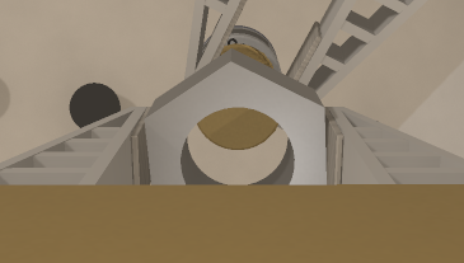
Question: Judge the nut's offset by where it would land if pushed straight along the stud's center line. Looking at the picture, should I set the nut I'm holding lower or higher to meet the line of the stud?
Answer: higher
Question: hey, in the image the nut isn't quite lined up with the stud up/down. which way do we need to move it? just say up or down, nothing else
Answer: up
